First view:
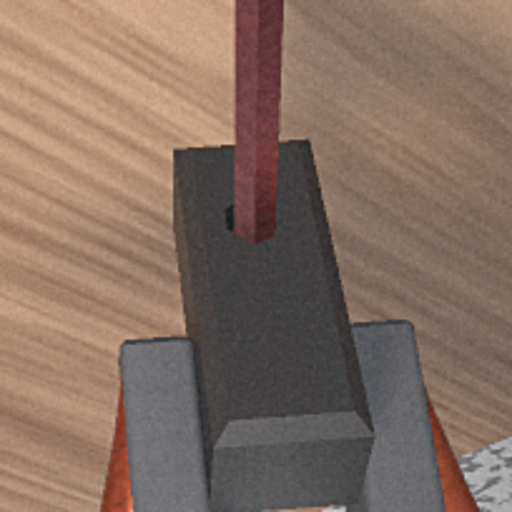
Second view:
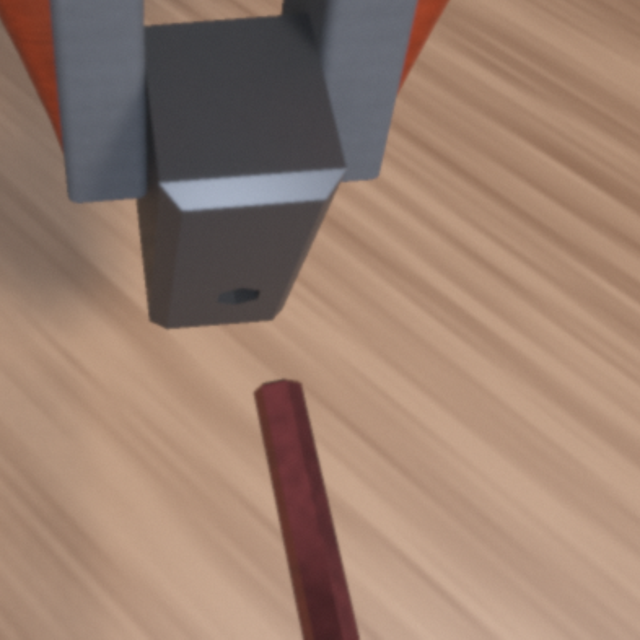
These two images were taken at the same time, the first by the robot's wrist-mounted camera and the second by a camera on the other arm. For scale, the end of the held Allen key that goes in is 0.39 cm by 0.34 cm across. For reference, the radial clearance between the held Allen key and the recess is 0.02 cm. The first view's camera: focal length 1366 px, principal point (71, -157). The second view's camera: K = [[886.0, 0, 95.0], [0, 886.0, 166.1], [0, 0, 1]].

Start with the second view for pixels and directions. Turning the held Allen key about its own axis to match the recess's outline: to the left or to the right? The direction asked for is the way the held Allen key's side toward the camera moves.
left
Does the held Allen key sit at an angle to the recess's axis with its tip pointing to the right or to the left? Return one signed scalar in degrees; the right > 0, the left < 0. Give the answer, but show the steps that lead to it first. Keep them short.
Tip at (276, 384)
10 mm back along its center line: (305, 517)
If it were straight, that would be at (300, 517)
The difference has a component of 5.0 px to the right
At about 13.66 px/mm, that's 5.0 / 13.66 = 0.4 mm
Its back end leans asin(0.4 / 10) = 2° that way, so its tip points to the left
Final answer: -2
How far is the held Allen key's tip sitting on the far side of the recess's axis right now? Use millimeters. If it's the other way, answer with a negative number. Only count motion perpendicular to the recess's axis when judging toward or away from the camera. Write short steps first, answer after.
The second view: tip at (276, 384), recess at (238, 296)
The first view: tip at (255, 225), recess at (246, 218)
Let g be the gap along the axis, d the offset away from the second view's camera, and s the offset to the right in the second view
s ≈ 1.9 mm
In the second view it looks 7.3 mm out along the axis: 0.94 g + 0.34 d = 7.3
In the first view it looks -0.5 mm out along the axis: 0.52 g + 0.78 d - 0.33 s = -0.5
Solving: g = 10.2 mm, d = -6.6 mm
Final answer: -6.6
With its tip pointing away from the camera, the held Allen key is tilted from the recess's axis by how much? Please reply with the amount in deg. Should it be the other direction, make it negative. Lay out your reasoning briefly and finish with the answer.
If it were straight, the held Allen key would be seen about 76° from end-on
It's seen about 76° from end-on
Its back end leans 76 - 76 = 0°
Final answer: 0
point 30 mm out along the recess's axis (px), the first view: (262, 14)
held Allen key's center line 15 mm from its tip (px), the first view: (257, 123)
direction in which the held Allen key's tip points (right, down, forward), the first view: [0.08, 0.73, 0.68]
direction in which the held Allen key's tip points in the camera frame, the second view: [-0.11, -0.87, 0.48]
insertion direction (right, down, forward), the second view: [-0.08, -0.87, 0.49]
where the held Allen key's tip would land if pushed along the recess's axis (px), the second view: (255, 266)
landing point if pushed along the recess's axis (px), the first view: (250, 285)
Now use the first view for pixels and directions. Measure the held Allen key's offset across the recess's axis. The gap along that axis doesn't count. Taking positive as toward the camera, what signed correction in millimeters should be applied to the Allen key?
-6.9 mm
